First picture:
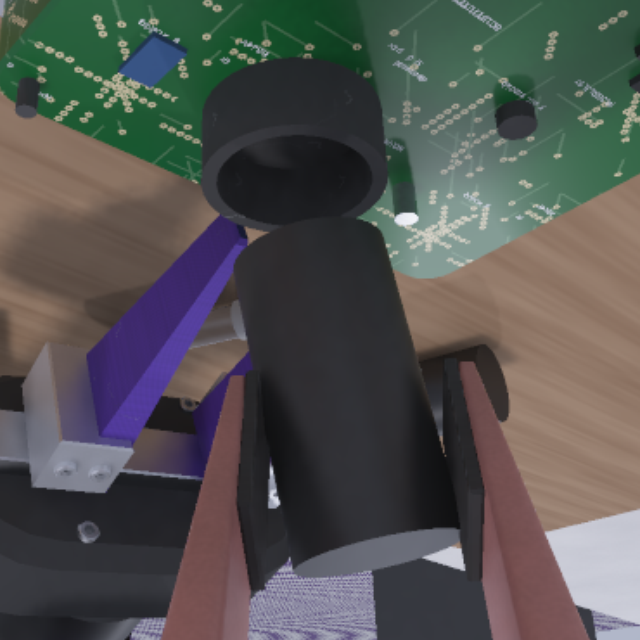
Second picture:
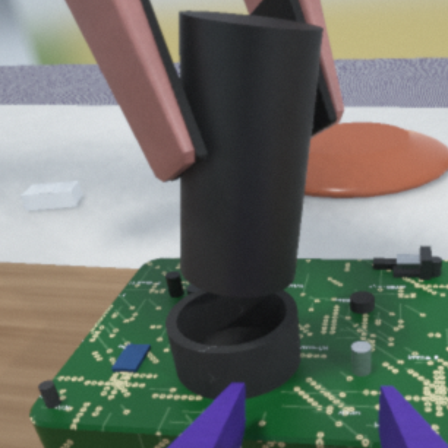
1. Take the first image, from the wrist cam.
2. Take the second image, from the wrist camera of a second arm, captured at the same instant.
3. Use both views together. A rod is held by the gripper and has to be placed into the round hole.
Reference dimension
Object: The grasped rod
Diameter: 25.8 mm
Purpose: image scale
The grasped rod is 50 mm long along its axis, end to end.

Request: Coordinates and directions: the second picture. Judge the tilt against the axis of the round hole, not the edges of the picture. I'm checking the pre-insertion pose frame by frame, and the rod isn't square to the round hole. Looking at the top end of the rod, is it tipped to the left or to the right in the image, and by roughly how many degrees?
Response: To the right, about 10°
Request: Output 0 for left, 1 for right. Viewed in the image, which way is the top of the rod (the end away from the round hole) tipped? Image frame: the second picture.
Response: 1
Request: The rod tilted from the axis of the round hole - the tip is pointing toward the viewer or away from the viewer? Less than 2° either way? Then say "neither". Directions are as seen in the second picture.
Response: neither
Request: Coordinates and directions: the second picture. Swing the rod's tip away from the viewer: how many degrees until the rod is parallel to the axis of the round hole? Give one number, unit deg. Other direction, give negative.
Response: 1
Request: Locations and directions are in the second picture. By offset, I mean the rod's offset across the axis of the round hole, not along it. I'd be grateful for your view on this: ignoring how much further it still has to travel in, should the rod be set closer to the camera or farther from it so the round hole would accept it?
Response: farther
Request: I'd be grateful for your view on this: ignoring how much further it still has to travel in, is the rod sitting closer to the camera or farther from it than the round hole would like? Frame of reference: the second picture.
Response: closer
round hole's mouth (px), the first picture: [294, 183]
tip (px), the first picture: [308, 257]
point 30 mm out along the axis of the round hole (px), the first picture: [300, 341]
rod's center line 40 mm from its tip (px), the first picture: [364, 489]
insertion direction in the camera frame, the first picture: [-0.02, -0.88, 0.48]
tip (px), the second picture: [238, 269]
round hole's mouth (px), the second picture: [231, 313]
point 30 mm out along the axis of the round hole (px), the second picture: [212, 195]
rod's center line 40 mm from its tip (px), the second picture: [249, 78]
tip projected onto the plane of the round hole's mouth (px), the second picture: [245, 316]
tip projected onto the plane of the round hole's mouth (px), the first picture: [305, 194]
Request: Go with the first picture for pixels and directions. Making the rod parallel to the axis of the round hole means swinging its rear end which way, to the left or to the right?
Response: left
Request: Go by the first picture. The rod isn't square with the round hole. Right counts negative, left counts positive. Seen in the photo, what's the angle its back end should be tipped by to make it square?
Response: 10°
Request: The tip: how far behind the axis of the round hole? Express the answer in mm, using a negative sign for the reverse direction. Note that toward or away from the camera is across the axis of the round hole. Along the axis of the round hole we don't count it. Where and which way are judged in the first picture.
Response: 3
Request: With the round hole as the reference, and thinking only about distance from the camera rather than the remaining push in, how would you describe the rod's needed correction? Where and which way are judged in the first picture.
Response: Closer to the camera
